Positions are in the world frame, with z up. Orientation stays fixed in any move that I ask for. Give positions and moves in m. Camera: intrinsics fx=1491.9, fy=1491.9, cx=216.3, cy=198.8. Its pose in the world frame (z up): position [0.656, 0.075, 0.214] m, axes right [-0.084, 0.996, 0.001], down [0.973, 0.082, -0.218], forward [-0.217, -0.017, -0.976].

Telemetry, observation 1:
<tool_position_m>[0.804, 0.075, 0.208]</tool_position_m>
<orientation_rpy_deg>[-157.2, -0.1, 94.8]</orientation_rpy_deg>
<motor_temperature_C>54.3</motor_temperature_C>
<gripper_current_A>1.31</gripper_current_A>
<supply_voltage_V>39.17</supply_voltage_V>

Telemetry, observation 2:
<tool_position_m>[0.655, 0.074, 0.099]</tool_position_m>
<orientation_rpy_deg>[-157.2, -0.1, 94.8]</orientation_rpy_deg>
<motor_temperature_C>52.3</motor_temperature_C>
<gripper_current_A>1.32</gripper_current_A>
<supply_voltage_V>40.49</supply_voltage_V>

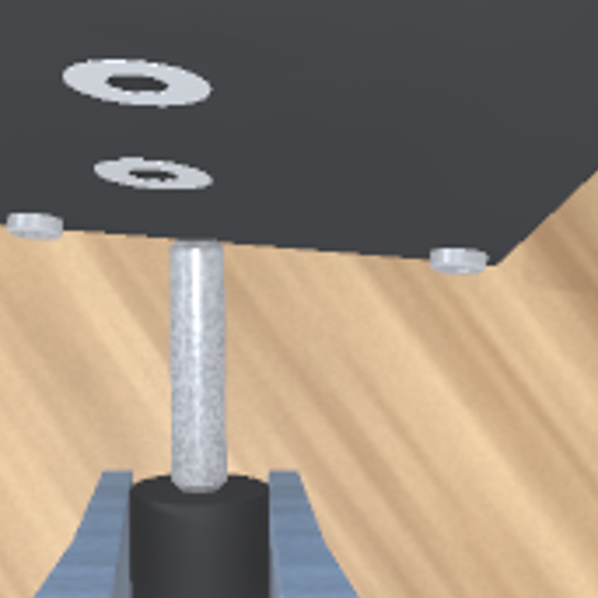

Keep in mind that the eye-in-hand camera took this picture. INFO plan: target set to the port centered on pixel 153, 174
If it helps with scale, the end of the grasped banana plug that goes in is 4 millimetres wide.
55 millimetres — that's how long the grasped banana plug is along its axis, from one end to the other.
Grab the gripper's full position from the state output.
[0.655, 0.074, 0.099]
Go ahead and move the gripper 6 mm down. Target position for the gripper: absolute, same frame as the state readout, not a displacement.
[0.655, 0.074, 0.093]
